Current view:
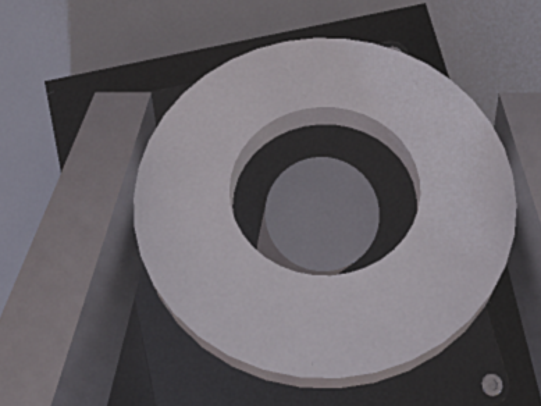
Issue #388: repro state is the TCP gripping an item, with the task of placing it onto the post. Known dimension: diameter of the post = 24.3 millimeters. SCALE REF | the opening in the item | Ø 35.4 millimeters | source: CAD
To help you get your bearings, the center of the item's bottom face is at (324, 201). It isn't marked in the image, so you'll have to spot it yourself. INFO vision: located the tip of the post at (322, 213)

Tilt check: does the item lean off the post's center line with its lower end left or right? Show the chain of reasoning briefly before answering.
Lower end at (324, 201)
10 mm back along its center line: (324, 175)
If it were straight, that would be at (330, 191)
The difference has a component of 5.7 px left
At about 5.51 px/mm, that's 5.7 / 5.51 = 1.0 mm
Its upper end leans asin(1.0 / 10) = 6° that way, so its lower end points right
Answer: Right
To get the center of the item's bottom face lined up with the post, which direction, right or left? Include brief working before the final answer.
Lower end at (324, 201), post at (322, 213)
Gap along the axis ≈ 16.4 mm
Pushed straight on, it lands at (316, 214)
Its miss has a component of 6.1 px left
Scale that way ≈ 4.71 px/mm
Offset = 6.1 / 4.71 = 1.3 mm
Answer: Right
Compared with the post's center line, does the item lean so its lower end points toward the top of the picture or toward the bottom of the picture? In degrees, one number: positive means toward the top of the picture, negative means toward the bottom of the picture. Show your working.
Lower end at (324, 201)
10 mm back along its center line: (324, 175)
If it were straight, that would be at (330, 191)
The difference has a component of 16.4 px toward the top of the picture
At about 5.46 px/mm, that's 16.4 / 5.46 = 3.0 mm
Its upper end leans asin(3.0 / 10) = 17° that way, so its lower end points toward the bottom of the picture
Answer: -17
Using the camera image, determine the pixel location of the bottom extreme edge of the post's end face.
(322, 271)
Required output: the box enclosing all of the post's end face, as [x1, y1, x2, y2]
[265, 157, 378, 270]
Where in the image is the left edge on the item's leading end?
(141, 206)
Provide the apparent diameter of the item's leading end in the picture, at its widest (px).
369
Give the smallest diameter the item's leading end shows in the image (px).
329
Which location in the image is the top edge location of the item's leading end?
(324, 56)
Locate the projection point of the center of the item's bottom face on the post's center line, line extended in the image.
(331, 199)
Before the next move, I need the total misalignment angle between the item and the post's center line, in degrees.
19
